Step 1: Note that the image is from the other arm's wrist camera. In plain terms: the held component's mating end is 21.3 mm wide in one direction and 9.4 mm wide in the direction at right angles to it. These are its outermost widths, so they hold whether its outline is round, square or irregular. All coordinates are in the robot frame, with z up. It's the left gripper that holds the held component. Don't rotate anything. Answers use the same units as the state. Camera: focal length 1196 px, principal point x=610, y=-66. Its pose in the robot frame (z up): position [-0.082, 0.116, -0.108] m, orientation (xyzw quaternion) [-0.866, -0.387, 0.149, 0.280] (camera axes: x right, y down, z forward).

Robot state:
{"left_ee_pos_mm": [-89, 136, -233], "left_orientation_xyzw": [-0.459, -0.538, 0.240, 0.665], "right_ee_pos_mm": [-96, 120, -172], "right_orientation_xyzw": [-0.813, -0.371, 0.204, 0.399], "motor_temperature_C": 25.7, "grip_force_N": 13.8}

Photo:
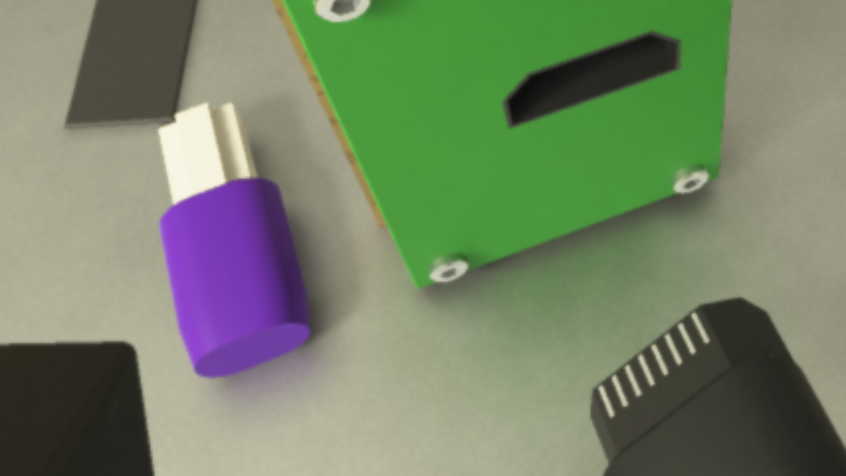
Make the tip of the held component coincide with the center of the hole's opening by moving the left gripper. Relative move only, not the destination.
[-31, 16, 1]

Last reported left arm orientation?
[-0.459, -0.538, 0.240, 0.665]
